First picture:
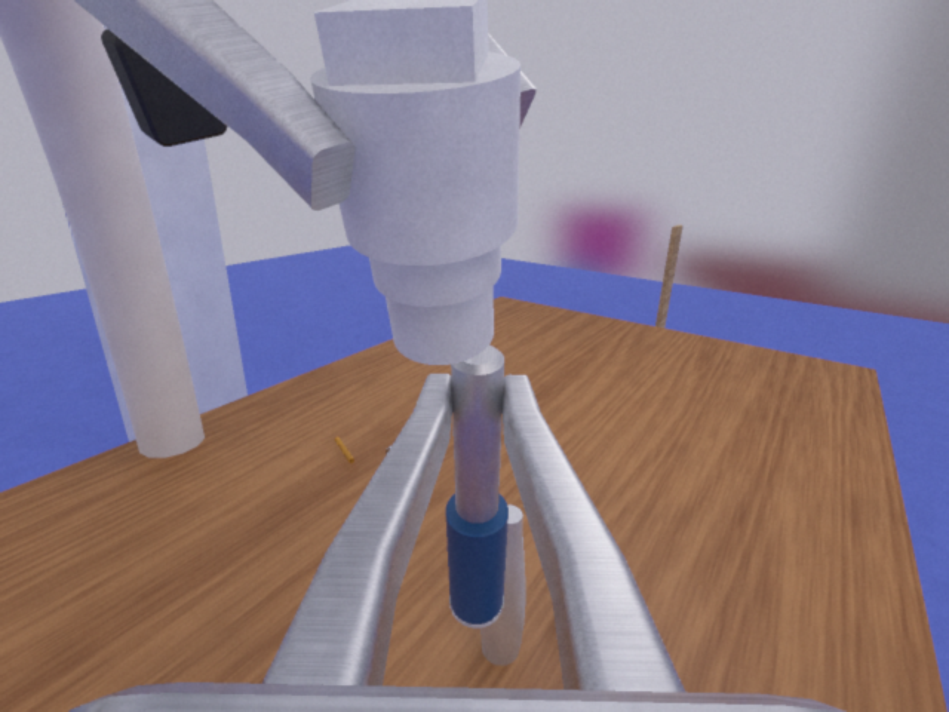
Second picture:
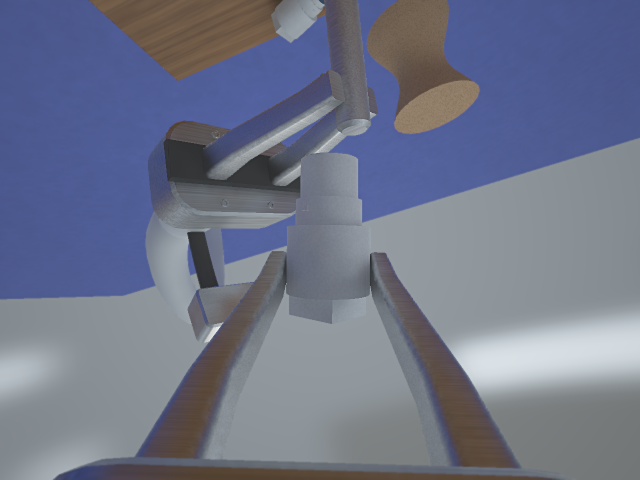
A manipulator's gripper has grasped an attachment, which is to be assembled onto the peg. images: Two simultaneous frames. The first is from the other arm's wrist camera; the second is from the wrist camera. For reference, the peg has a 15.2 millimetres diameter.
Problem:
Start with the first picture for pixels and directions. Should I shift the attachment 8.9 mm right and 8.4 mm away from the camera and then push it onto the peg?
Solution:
Not yet. Tilt the attachment's rear end 3° right and 6° away from the camera, pivoting on its leading end. Then make that move, and slide it straight on.
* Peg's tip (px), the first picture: (477,353)
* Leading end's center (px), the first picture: (443,332)
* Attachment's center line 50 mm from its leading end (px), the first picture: (421,121)
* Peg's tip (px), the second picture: (354,130)
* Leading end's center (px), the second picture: (329,160)
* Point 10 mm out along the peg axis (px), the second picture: (356,152)
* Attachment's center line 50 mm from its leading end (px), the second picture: (328,273)
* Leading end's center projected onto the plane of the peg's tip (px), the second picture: (326,133)
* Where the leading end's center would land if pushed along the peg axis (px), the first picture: (445,371)
